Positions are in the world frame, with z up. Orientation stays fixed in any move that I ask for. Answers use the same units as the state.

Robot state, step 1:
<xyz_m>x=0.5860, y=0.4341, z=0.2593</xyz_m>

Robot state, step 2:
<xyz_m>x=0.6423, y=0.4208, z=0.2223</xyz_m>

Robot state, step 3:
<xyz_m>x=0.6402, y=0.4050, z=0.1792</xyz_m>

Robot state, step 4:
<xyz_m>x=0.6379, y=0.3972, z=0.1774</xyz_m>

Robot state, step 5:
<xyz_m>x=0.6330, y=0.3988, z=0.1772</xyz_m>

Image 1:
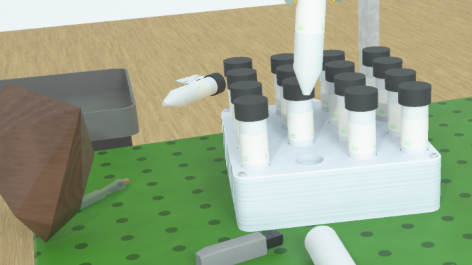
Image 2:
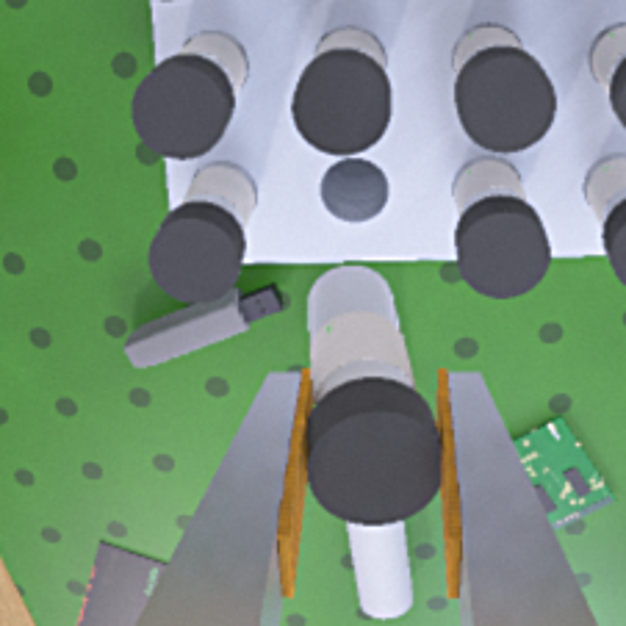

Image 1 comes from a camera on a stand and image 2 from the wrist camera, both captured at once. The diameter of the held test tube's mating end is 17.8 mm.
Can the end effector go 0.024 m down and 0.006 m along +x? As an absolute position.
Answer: x=0.6390, y=0.3988, z=0.1532
